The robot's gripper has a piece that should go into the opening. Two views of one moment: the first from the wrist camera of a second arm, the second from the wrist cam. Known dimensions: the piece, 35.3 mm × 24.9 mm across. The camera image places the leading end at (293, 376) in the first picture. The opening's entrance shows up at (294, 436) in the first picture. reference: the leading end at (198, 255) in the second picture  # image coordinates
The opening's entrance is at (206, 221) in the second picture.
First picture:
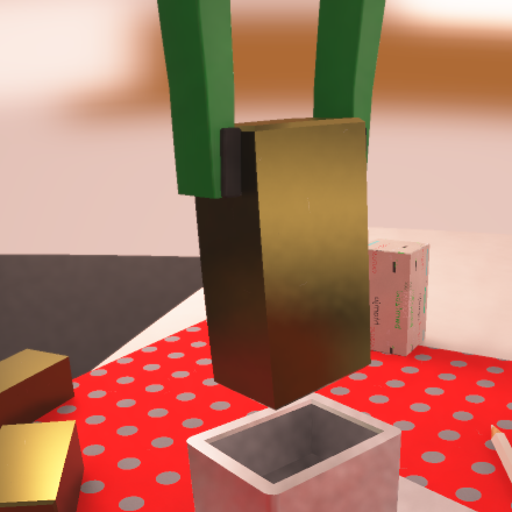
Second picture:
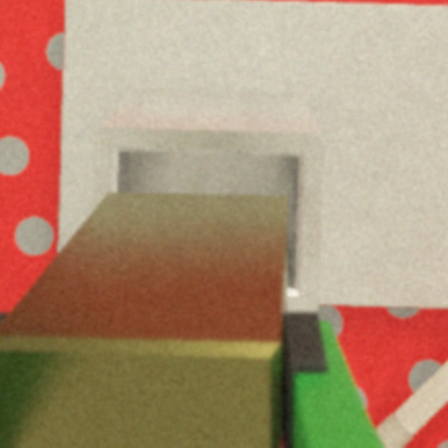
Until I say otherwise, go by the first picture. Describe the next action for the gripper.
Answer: Tilt the piece's rear end 3 degrees right and 2 degrees to the far side, pivoting on its leading end. Then guide it straight in.
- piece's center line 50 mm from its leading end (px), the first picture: (281, 191)
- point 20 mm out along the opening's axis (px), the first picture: (293, 371)
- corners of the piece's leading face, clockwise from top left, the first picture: (220, 385), (308, 348), (364, 367), (275, 410)
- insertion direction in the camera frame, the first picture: [-0.02, 0.95, 0.32]
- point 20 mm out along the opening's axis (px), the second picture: (201, 252)
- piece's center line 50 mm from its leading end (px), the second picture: (156, 377)
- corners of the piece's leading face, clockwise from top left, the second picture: (115, 196), (282, 199), (282, 315), (115, 310)
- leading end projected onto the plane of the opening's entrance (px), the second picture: (203, 225)
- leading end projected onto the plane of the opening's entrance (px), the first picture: (295, 438)
